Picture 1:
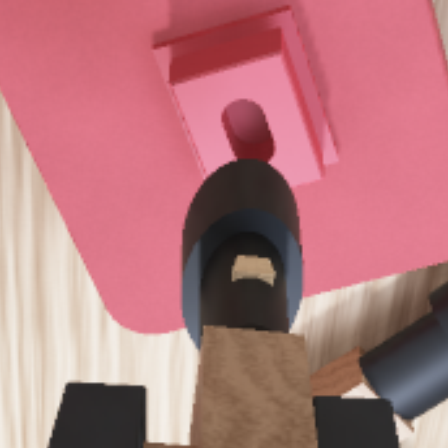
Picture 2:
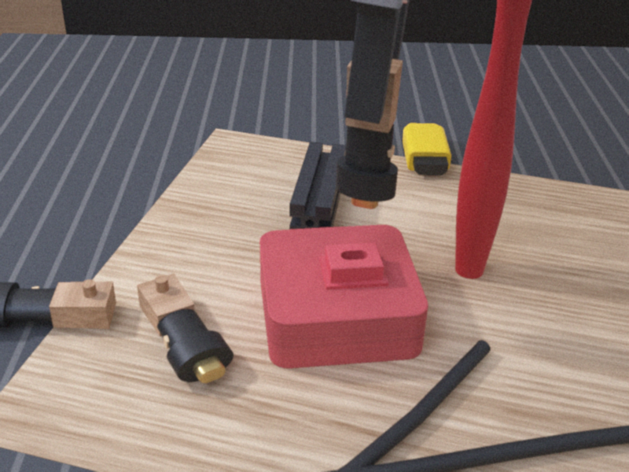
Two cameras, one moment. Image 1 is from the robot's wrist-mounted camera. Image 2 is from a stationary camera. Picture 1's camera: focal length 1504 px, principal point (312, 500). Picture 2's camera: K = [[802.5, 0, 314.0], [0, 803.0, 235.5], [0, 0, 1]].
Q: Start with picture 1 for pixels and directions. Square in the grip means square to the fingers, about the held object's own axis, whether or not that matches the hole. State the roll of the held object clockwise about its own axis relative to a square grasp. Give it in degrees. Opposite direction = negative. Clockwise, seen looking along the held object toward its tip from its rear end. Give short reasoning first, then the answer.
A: Across its tip, its midline runs from (217, 209) to (261, 214)
Square in the fingers, that would run from (217, 211) to (261, 213)
So it's rolled about 5° clockwise
Answer: 5
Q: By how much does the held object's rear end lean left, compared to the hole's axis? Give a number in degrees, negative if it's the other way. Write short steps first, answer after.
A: Tip at (239, 212)
30 mm back along its center line: (244, 353)
If it were straight, that would be at (238, 355)
The difference has a component of 5.7 px right
At about 8.59 px/mm, that's 5.7 / 8.59 = 0.7 mm
Its rear end leans asin(0.7 / 30) = 1° that way, so its tip points left
Answer: -1
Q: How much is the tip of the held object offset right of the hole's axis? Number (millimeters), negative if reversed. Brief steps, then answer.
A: Tip at (239, 212), hole at (248, 133)
Gap along the axis ≈ 24.5 mm
Pushed straight in, it lands at (240, 117)
Its miss has a component of 8.6 px left
Scale that way ≈ 6.99 px/mm
Offset = 8.6 / 6.99 = 1.2 mm
Answer: -1.2
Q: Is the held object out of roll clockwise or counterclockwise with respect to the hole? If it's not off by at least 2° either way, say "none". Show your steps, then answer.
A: Across its tip, its midline runs from (217, 209) to (261, 214)
Matched to the hole, that would run from (218, 218) to (260, 206)
So it's rolled about 25° clockwise
Answer: clockwise
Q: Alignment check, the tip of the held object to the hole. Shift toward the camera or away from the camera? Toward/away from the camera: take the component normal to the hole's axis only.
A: away
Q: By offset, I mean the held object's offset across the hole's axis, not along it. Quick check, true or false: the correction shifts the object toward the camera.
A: False
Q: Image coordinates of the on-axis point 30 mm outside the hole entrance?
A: (248, 253)
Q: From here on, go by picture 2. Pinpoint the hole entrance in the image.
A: (354, 255)
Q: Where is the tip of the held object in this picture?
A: (364, 203)
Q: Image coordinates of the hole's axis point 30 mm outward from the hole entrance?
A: (358, 192)
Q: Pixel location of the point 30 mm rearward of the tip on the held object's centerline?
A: (369, 136)
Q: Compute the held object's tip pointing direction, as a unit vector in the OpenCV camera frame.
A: [-0.03, 0.81, 0.59]
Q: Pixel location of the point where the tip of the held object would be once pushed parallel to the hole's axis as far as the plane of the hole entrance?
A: (361, 254)
